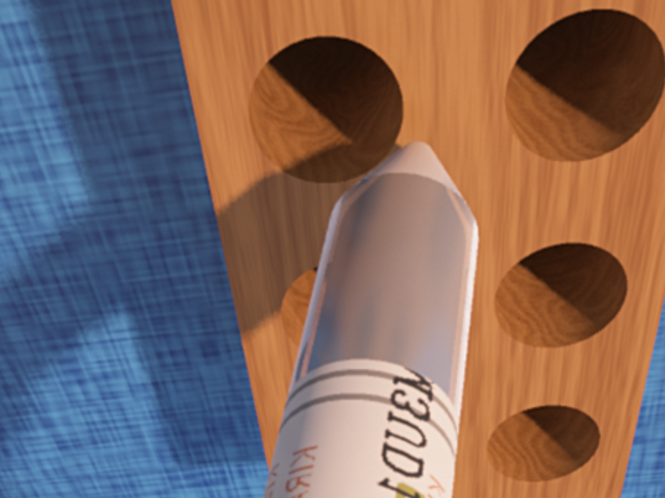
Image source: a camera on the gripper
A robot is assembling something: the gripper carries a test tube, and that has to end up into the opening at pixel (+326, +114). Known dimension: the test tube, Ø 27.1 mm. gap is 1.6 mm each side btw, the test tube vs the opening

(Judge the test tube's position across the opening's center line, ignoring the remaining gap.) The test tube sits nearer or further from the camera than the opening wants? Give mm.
Further, 6.5 mm.
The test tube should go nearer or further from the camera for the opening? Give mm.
Nearer, 6.5 mm.
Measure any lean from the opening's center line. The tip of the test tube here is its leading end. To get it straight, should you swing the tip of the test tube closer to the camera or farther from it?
farther
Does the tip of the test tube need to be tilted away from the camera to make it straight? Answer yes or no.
yes
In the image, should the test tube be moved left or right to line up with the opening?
Left
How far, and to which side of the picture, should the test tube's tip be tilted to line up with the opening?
9° to the left
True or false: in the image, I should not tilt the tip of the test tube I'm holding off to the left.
False
